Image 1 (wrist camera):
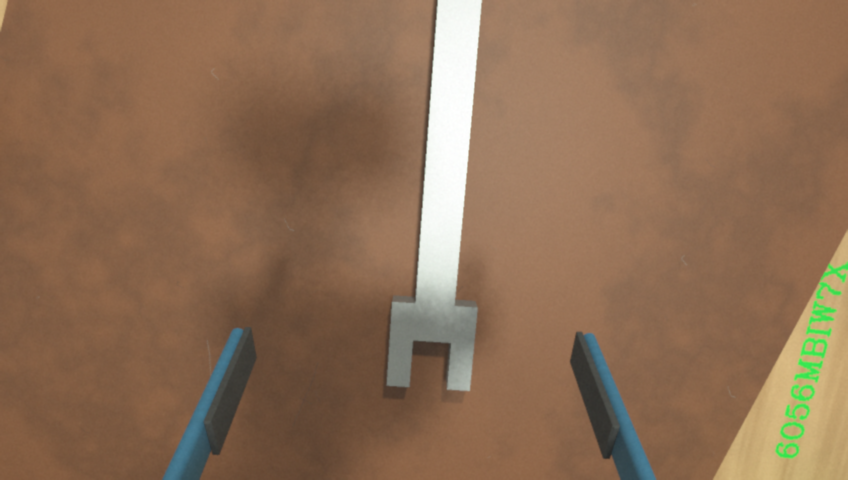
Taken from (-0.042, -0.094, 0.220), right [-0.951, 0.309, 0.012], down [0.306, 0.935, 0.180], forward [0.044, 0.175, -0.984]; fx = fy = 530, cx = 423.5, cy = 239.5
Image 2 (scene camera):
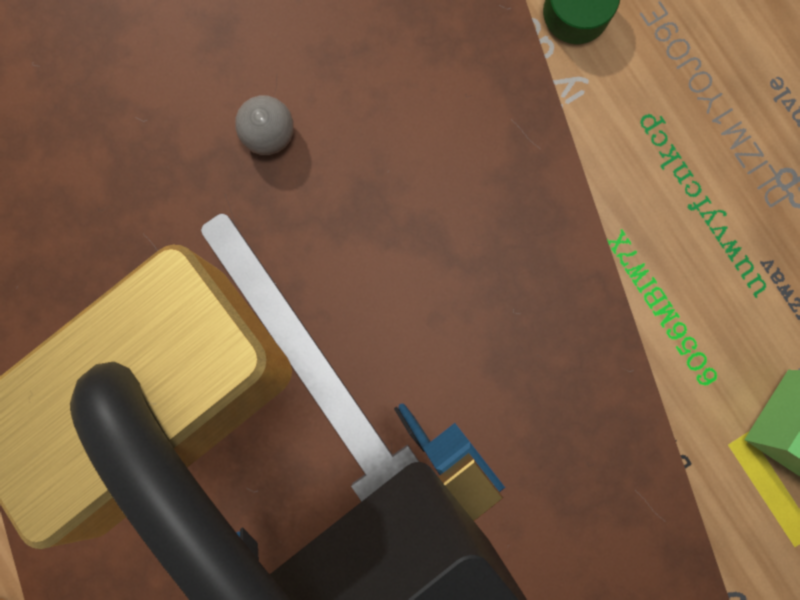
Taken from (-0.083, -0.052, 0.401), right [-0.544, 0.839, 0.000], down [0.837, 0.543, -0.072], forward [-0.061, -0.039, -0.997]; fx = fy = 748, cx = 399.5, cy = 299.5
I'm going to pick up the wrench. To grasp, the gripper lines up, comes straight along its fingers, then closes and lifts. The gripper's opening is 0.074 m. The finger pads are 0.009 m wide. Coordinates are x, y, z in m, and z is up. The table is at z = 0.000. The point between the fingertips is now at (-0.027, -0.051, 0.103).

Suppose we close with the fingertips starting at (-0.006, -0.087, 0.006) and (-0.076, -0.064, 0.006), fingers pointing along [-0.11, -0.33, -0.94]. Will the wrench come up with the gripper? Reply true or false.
true
